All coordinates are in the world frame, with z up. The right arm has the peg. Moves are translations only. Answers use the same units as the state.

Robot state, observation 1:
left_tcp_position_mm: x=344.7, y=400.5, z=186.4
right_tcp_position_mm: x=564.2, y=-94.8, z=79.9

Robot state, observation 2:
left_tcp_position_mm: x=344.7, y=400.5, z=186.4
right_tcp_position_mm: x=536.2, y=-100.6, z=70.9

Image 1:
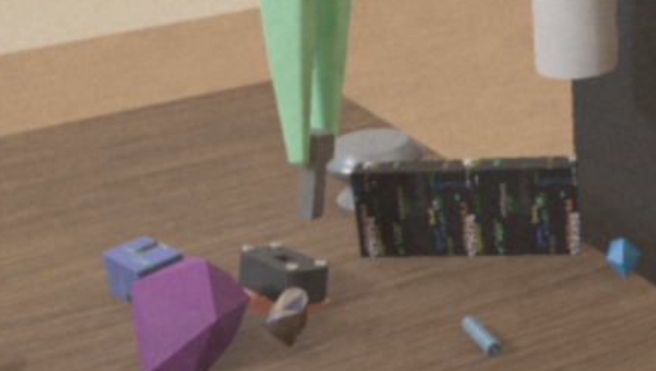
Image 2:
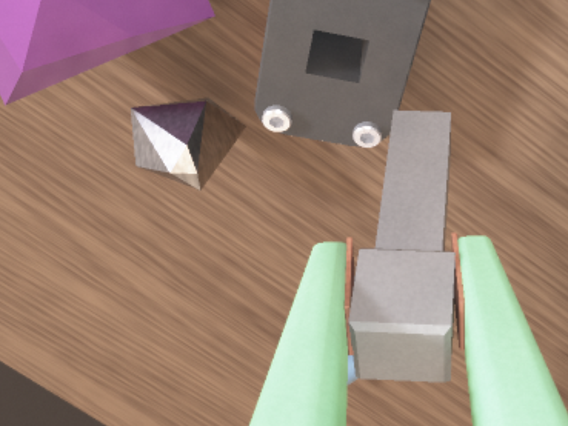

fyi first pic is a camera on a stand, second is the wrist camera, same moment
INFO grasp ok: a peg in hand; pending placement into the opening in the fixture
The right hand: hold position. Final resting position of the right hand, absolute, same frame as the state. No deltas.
x=536.2, y=-100.6, z=70.9
